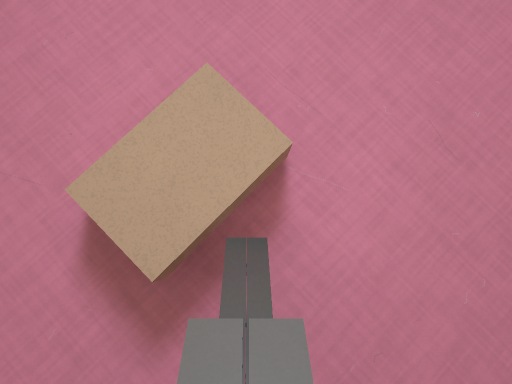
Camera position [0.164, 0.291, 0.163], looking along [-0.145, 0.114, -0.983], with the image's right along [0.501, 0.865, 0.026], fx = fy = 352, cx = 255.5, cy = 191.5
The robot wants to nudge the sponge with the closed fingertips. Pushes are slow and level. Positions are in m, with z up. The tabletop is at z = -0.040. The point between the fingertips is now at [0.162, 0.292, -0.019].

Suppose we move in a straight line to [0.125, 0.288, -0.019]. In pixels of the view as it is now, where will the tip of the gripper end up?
[205, 195]

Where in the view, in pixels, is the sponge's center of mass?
[185, 172]

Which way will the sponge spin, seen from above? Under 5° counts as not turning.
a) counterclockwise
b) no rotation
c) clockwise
b

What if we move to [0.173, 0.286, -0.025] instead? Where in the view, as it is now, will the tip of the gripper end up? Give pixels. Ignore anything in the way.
[247, 278]

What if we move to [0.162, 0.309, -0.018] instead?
[275, 235]
